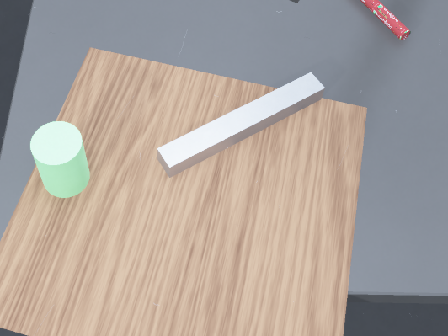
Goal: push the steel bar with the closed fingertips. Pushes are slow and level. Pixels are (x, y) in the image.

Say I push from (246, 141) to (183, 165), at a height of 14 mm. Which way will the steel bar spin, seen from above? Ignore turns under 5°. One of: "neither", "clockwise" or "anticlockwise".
neither
